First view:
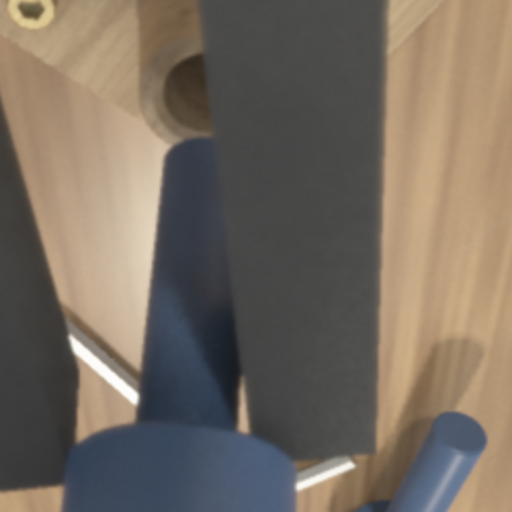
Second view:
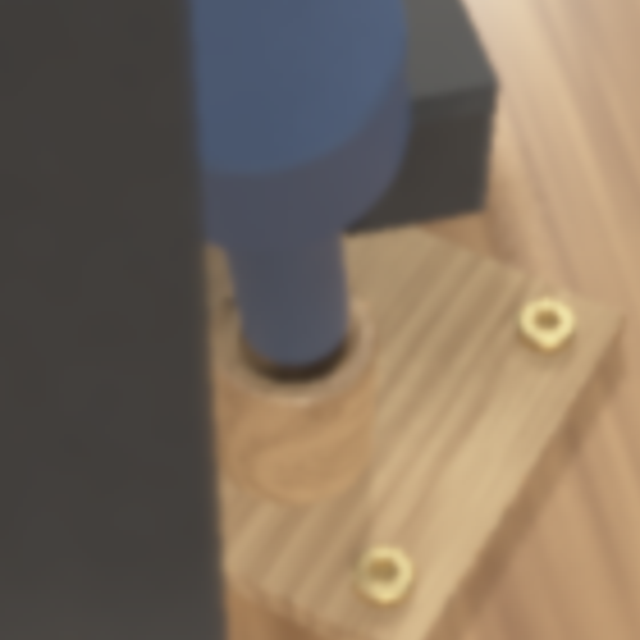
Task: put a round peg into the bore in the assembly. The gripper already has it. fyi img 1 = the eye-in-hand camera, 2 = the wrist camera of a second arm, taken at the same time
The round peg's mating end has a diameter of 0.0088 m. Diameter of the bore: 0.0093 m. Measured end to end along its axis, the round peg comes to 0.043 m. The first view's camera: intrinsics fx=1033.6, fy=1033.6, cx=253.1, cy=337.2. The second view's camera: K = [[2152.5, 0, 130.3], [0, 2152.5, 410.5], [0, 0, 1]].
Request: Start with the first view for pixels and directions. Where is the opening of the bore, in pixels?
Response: (209, 98)
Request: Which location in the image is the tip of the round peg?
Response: (208, 162)
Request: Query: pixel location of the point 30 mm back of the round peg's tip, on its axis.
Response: (184, 449)
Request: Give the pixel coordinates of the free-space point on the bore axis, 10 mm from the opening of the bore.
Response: (214, 159)
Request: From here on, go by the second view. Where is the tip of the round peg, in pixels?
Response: (295, 315)
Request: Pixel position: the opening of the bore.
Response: (293, 333)
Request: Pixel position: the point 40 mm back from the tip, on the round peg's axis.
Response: (254, 59)
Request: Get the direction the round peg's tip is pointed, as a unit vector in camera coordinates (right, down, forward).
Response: [0.13, 0.36, 0.92]
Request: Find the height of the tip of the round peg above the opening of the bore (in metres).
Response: 0.0062 m
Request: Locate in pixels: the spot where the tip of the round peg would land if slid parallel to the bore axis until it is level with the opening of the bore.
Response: (294, 363)
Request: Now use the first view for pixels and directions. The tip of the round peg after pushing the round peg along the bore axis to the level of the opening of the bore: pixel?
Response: (205, 125)
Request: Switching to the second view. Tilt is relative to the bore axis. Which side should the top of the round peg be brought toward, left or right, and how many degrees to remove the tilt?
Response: Right, 3.9°
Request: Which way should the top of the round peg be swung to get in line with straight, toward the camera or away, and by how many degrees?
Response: Away from the camera, 16.1°
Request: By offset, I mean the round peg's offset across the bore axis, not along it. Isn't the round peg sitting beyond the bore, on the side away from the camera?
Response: No
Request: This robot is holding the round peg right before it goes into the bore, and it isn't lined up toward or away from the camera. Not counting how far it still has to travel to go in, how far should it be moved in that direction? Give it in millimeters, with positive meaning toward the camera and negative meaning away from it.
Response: -3.2 mm
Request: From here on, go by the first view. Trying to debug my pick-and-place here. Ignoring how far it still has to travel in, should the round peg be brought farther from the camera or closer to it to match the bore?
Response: Closer
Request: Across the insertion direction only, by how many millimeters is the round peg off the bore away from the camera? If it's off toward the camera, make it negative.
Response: +3.1 mm
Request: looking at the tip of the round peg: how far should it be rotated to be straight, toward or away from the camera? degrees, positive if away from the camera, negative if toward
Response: +14.9°
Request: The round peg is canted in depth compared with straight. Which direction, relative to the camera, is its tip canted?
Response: Toward the camera
